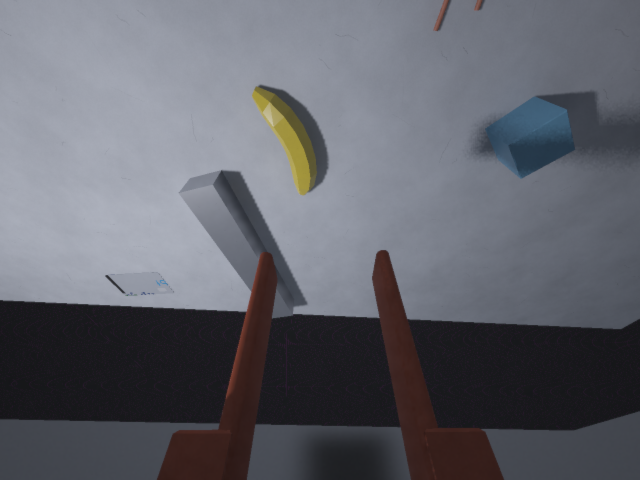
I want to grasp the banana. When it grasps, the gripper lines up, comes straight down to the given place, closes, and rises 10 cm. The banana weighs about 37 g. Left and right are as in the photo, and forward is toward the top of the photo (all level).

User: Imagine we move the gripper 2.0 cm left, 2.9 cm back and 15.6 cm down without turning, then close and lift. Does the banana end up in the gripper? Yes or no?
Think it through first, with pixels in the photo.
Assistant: Open fingertips: (279, 172) and (327, 171)
Their height above the table: 0.8 cm
Way in: clear.
The fingers overlap it by 1.5 cm from their tips.
Width at the pads: 2.6 cm
Once gripped, the pads press on it head-on.
Weight: about 37 g
Center of mass: (293, 147), 2.9 cm horizontally from the middle of where it's gripped
The pads can hold that.
Answer: Yes
